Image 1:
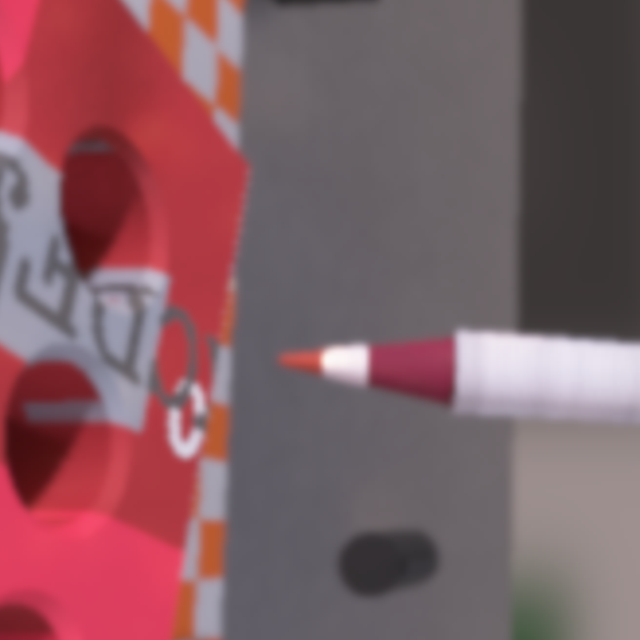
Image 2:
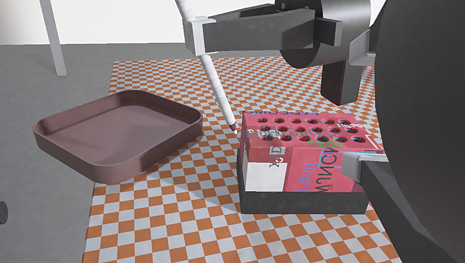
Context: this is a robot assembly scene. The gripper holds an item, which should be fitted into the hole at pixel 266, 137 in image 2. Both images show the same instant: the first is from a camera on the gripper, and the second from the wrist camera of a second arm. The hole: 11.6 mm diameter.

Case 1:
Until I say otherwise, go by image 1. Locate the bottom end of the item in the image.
x=280, y=360
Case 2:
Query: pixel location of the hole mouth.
x=118, y=221
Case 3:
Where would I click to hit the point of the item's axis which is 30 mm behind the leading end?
x=577, y=380
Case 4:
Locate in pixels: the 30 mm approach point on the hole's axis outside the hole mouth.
x=520, y=207
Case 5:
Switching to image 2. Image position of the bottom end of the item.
x=237, y=136
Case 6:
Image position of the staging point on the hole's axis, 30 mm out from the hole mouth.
x=270, y=107
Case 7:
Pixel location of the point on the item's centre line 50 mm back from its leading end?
x=217, y=89
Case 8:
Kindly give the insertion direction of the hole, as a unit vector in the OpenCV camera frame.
[-0.05, 0.87, 0.49]
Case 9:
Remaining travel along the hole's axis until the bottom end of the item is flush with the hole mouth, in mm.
0.3 mm
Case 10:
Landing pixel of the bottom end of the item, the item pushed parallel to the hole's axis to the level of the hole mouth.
x=237, y=137
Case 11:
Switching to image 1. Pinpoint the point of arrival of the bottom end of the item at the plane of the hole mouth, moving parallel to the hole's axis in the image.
x=277, y=360
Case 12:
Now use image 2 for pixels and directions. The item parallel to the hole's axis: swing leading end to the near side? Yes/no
Yes
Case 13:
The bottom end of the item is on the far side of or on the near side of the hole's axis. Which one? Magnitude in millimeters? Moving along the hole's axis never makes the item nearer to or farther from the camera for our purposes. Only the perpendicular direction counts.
Near side, 5.5 mm
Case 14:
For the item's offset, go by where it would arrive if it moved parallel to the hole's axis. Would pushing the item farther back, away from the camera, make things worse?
No
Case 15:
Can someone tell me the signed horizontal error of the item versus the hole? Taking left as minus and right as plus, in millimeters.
-26.5 mm
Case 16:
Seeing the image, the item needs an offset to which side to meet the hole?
The right
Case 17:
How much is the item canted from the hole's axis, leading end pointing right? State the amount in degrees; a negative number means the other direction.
+21
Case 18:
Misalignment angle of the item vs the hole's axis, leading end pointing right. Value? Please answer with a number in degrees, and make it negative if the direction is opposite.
+21
